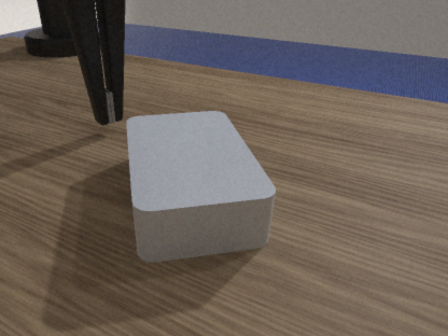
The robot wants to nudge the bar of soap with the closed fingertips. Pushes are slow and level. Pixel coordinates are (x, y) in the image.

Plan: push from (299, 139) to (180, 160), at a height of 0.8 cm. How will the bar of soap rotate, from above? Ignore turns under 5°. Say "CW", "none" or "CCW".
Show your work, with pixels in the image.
In the image, it goes mostly left.
The center of mass is at (188, 172). Projected to the push's height, it's at (188, 180).
The push's line passes above the center of mass.
Pushing left, above the center of mass, turns it counterclockwise.
Answer: CCW
